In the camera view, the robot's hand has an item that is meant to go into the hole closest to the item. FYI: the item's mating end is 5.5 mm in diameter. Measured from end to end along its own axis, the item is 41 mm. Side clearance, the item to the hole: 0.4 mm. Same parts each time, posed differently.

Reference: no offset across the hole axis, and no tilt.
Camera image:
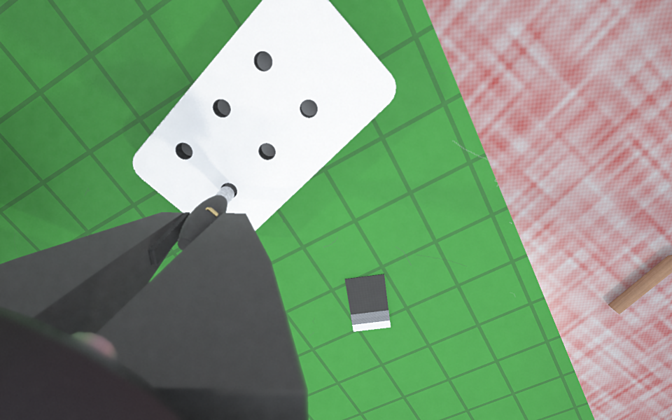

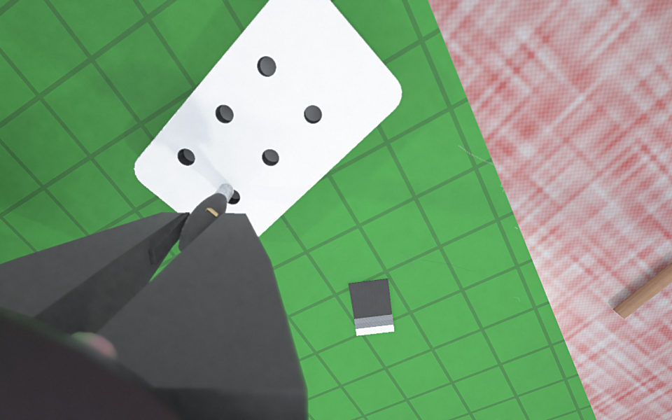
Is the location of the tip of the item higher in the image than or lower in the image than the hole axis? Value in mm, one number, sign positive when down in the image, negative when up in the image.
-2.7
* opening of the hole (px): (231, 196)
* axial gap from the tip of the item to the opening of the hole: 0.2 mm

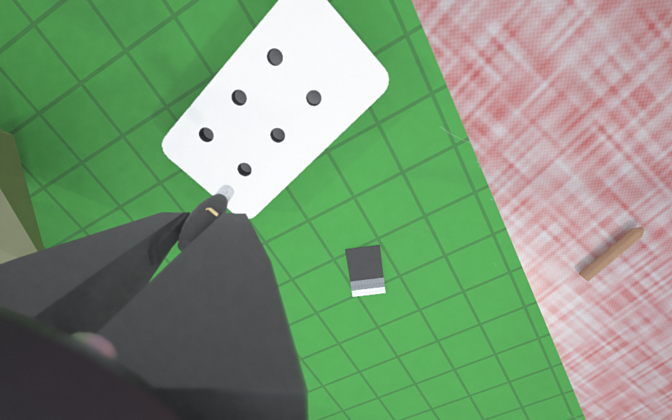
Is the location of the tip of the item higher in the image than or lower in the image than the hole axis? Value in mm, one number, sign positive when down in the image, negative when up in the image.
-0.2
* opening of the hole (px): (244, 169)
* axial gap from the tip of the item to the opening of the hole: 26.9 mm

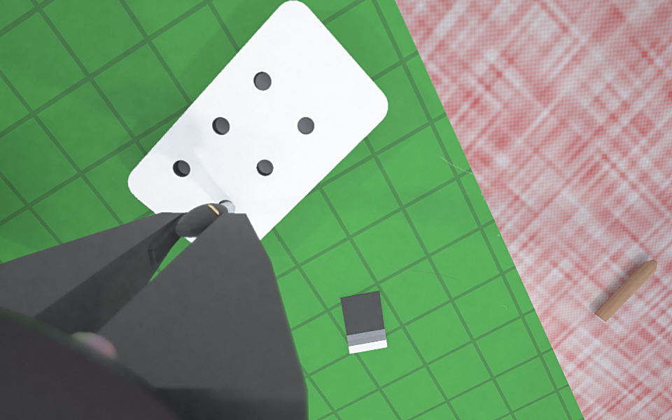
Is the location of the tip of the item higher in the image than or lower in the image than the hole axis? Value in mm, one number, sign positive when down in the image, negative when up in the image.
0.0
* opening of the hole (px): (225, 207)
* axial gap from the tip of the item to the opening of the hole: 1.3 mm

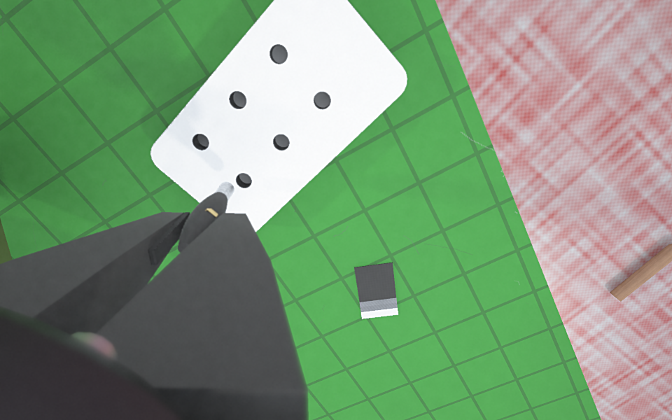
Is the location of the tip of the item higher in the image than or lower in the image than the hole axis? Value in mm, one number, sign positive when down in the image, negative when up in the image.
0.1
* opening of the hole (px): (243, 180)
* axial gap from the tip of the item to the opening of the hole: 8.5 mm

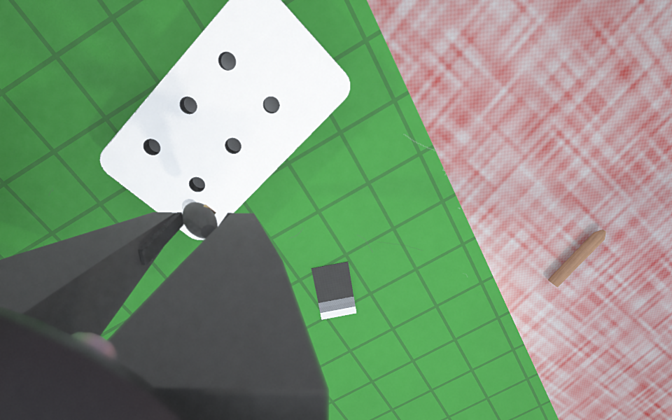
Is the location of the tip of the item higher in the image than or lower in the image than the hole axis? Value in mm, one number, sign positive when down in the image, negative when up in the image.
4.4
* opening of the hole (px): (197, 184)
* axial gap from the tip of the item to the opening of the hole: 12.9 mm

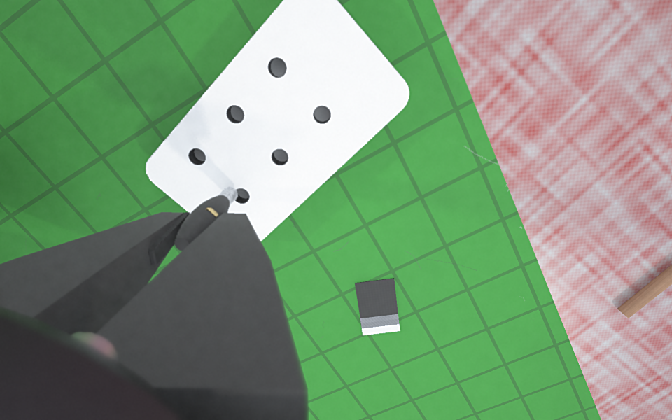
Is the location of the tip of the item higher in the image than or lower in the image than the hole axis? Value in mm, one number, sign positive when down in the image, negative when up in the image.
-1.8
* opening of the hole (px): (241, 196)
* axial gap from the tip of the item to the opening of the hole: 2.4 mm
